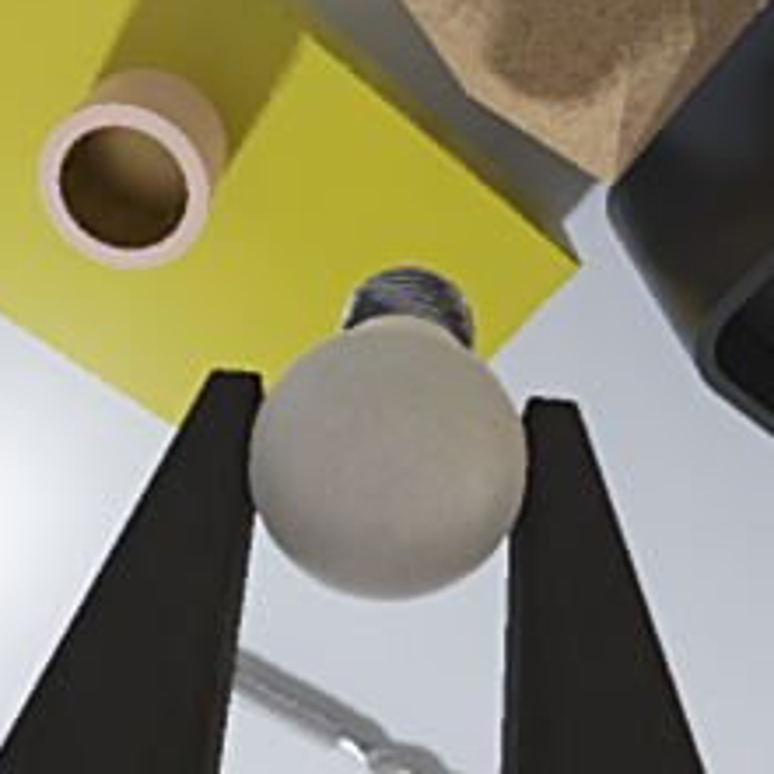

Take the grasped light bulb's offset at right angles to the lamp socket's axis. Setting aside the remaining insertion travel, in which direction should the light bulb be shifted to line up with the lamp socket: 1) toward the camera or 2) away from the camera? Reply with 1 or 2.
1
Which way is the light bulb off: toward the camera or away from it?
Away from the camera, 0.8 mm.
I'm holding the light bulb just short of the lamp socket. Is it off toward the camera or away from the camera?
It's off away from the camera.
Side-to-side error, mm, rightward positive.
40.4 mm
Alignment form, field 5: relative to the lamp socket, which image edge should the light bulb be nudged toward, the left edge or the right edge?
Left edge
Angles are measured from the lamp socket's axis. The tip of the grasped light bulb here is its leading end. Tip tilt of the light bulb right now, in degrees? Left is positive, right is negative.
-6°
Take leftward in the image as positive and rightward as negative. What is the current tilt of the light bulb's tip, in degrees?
-6°
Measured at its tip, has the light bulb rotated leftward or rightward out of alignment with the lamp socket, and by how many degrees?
Rightward, 6°
